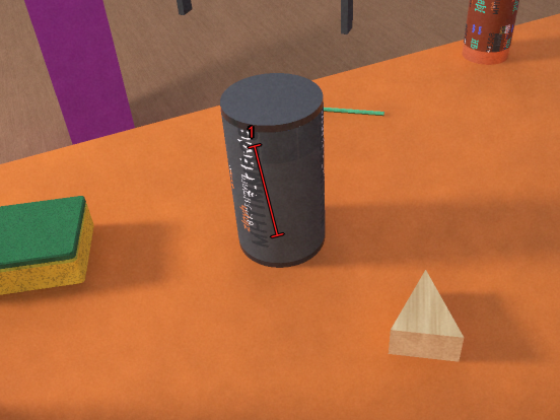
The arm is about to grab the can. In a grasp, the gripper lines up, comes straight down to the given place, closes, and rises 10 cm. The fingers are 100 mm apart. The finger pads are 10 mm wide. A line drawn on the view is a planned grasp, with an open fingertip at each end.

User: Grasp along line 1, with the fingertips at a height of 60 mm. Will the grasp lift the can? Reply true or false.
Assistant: true
